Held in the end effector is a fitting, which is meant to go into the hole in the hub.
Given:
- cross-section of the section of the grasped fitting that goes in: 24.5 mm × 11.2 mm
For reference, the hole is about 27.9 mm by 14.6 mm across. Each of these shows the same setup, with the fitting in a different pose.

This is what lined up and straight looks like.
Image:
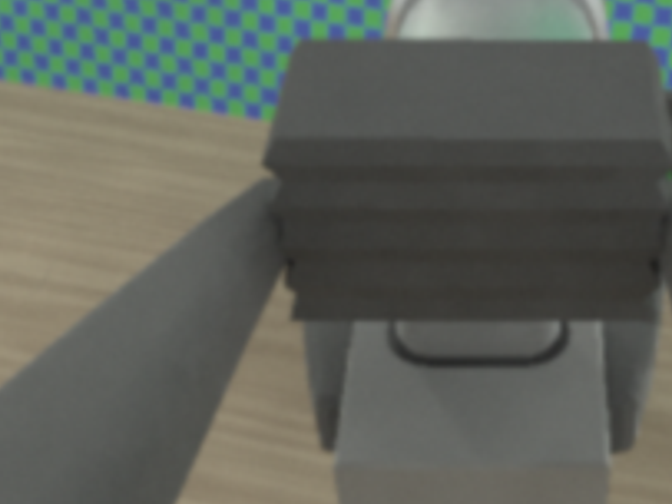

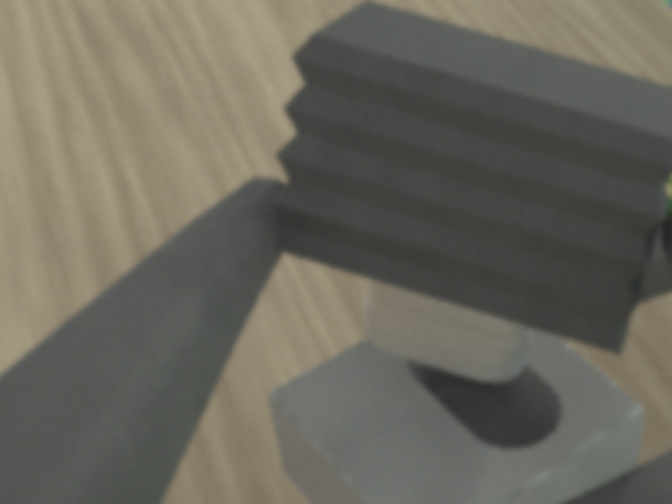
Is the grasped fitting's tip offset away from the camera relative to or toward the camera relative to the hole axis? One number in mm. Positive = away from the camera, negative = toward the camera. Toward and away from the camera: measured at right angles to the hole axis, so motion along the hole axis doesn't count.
2.6
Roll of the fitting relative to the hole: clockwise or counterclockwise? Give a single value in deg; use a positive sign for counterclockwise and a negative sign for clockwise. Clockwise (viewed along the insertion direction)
37
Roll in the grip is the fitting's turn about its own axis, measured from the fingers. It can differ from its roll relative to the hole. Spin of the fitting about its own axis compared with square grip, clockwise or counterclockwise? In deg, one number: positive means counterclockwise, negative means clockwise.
-11
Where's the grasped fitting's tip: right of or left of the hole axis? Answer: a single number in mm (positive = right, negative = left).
-5.9
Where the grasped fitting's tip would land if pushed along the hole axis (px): [442, 371]
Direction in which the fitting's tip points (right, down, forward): [-0.23, 0.87, 0.43]

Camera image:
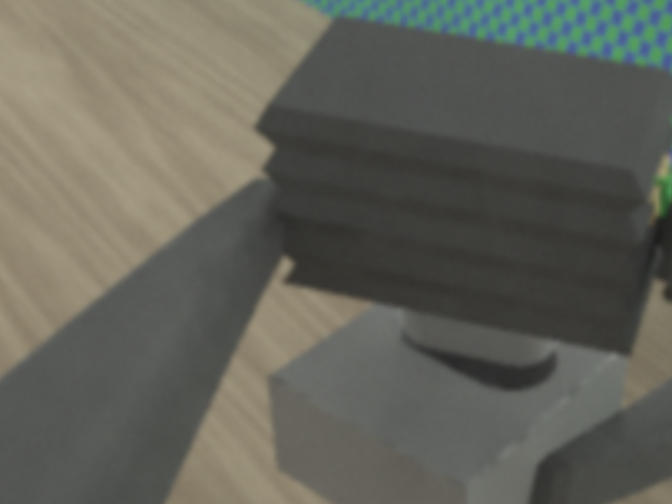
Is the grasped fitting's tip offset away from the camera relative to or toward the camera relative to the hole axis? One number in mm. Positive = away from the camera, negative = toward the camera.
-2.3
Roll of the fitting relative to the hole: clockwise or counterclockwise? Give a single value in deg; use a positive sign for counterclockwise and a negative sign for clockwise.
21
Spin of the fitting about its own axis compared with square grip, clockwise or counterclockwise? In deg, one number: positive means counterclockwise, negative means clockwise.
-16
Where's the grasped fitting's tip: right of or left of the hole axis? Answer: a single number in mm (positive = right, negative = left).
0.7
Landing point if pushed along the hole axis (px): [479, 351]
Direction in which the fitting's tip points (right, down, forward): [-0.02, 0.74, 0.67]

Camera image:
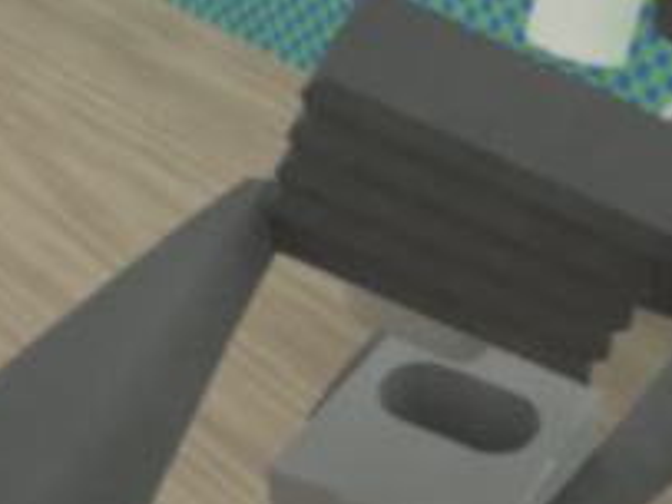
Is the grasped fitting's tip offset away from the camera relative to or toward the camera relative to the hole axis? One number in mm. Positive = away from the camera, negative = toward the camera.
0.4
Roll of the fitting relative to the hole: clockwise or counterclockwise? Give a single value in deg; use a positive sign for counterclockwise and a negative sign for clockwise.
16
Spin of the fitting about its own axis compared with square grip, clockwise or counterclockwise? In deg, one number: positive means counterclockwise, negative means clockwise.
-13
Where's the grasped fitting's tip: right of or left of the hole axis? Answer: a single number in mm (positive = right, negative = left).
-6.8
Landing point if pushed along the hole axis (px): [416, 403]
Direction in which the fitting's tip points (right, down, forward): [-0.37, 0.64, 0.68]

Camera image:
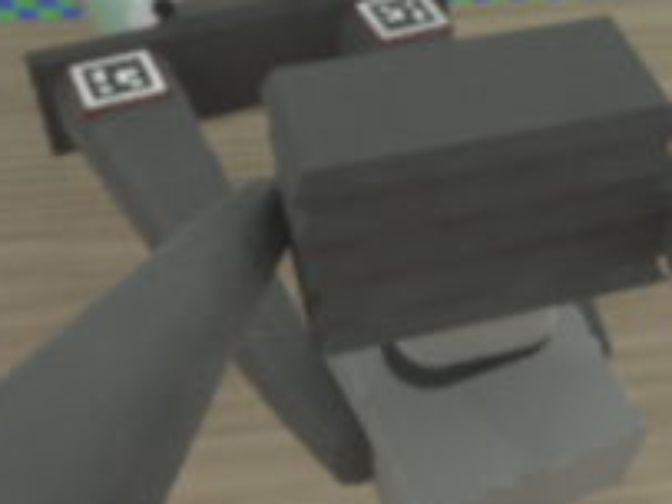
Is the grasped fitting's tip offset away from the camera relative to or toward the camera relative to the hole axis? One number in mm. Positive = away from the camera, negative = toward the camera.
-2.0
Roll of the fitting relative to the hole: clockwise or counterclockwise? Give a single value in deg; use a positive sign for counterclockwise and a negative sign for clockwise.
-9
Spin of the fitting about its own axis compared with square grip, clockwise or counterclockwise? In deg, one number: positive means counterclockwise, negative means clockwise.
18
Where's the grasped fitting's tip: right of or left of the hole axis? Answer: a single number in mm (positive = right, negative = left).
1.3
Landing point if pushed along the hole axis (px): [473, 346]
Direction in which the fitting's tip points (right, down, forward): [-0.02, 0.74, 0.67]
